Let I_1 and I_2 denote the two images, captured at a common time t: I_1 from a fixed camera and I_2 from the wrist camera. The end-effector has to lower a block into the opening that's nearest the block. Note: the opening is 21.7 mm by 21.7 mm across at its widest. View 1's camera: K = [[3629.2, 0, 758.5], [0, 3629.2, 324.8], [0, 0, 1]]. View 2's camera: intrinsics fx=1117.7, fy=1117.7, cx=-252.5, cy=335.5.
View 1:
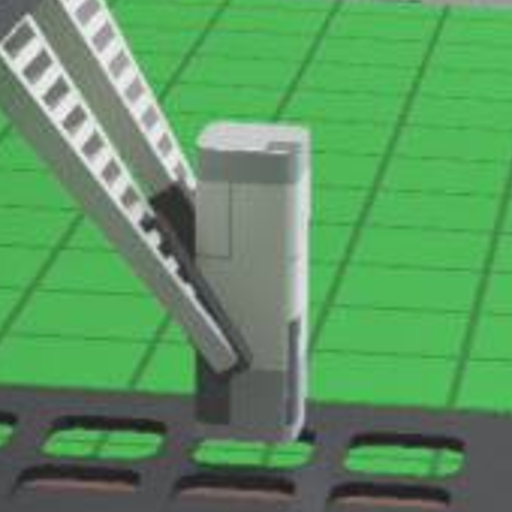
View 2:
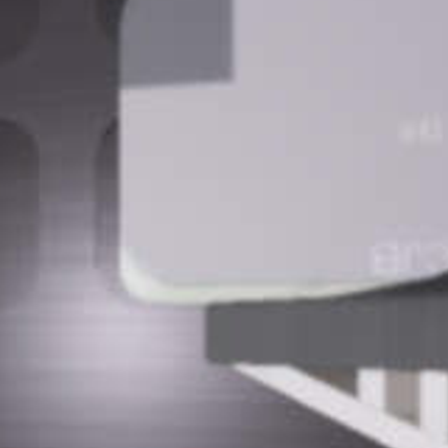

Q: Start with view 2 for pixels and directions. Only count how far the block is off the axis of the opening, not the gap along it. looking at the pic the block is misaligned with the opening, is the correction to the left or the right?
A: to the left
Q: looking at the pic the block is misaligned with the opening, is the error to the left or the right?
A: to the right
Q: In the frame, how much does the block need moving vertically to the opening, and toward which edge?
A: 1 mm, toward the top edge
